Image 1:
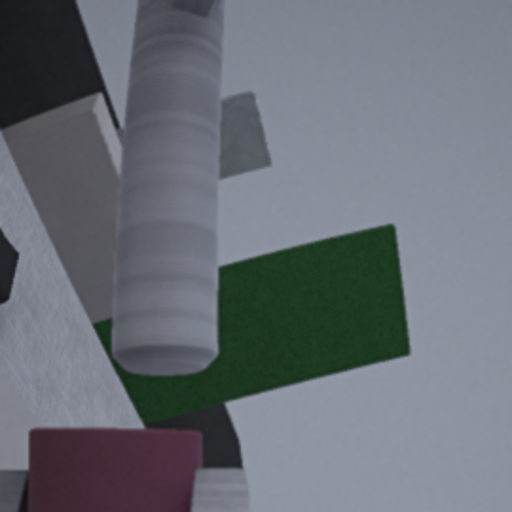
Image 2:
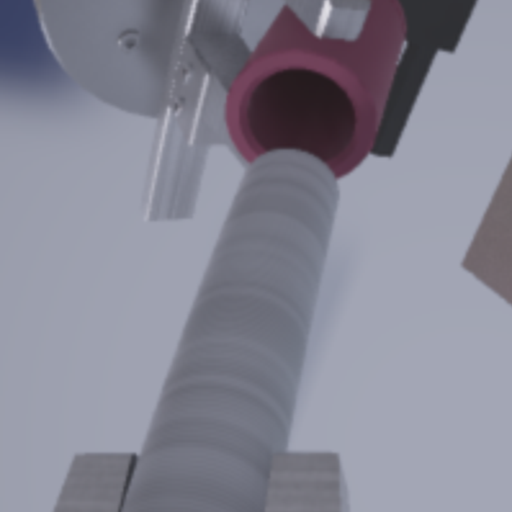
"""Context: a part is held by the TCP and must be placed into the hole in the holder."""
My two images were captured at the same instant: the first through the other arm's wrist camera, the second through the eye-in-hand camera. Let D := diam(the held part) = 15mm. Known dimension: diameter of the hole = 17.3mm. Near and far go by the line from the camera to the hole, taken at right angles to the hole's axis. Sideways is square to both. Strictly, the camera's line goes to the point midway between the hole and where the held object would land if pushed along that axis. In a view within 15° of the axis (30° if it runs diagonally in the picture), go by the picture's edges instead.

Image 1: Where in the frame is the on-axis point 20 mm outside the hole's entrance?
[121, 288]
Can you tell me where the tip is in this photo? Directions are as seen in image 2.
[291, 186]
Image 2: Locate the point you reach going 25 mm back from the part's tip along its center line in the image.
[261, 283]
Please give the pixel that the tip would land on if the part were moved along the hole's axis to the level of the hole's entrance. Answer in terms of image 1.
[162, 431]
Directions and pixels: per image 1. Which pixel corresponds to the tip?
[164, 369]
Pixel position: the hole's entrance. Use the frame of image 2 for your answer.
[299, 121]
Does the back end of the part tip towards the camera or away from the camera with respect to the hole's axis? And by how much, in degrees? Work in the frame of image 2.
3 degrees towards
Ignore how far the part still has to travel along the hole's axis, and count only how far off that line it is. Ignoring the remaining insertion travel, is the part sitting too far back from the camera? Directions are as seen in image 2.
Yes.
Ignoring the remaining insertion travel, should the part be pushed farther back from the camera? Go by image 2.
No.
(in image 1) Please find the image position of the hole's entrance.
[115, 430]
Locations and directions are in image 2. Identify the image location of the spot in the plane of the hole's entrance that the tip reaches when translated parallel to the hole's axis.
[303, 158]
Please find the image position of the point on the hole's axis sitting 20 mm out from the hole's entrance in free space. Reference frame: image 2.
[269, 187]
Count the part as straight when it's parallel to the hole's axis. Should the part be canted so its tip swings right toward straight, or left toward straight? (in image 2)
Right
